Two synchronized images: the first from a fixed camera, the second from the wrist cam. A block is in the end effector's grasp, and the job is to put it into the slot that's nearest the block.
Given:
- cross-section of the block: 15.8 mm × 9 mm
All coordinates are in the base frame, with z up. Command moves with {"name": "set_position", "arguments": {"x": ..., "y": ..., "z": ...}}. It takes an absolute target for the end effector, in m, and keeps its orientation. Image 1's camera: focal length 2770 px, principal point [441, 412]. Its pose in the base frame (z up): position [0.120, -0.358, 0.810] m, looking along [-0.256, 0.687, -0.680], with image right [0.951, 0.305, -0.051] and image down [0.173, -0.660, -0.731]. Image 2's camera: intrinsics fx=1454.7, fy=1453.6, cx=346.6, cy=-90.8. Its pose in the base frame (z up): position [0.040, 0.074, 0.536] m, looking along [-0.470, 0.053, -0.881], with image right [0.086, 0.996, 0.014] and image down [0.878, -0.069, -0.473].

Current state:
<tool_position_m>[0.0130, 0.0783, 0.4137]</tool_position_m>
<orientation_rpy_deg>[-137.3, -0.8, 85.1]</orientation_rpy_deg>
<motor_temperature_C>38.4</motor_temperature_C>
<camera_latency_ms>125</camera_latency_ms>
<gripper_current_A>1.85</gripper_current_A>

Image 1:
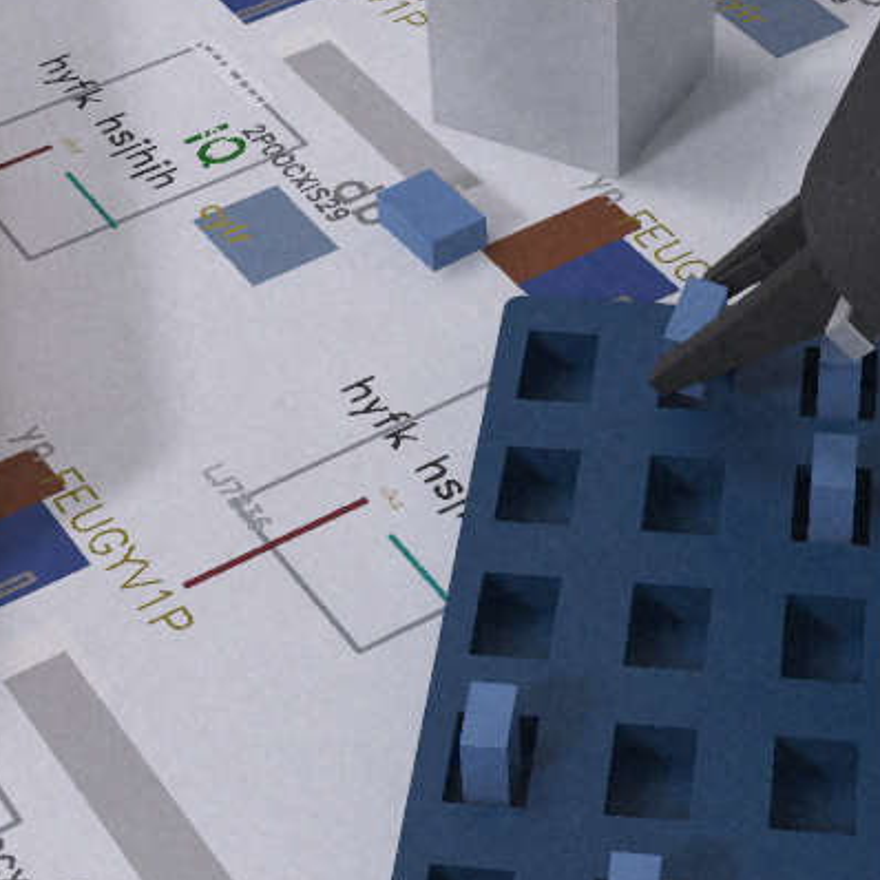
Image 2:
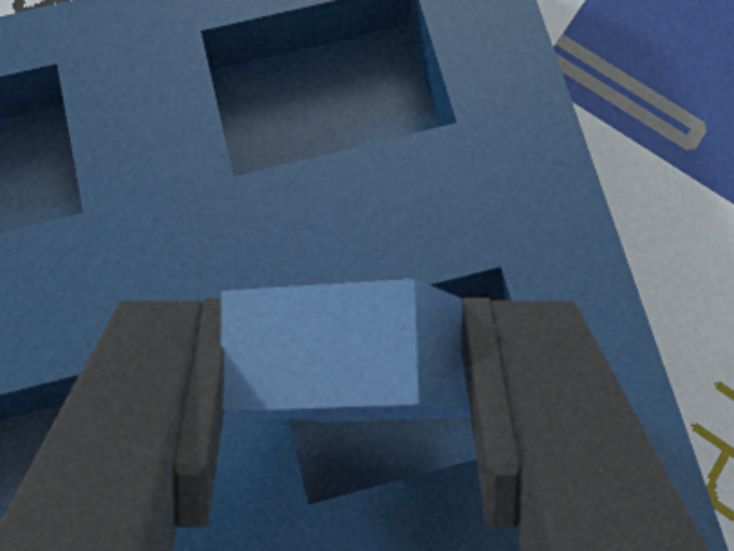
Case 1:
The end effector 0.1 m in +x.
{"name": "set_position", "arguments": {"x": 0.1130, "y": 0.0783, "z": 0.4137}}
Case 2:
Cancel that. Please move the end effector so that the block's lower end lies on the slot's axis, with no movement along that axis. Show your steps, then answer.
Now at [0.0130, 0.0783, 0.4137]
Move by [0.0007, 0.0002, 0.0000]
x: 0.0130 + 0.0007 = 0.0137
y: 0.0783 + 0.0002 = 0.0785
z: 0.4137 + 0.0000 = 0.4137
Answer: {"name": "set_position", "arguments": {"x": 0.0137, "y": 0.0785, "z": 0.4137}}
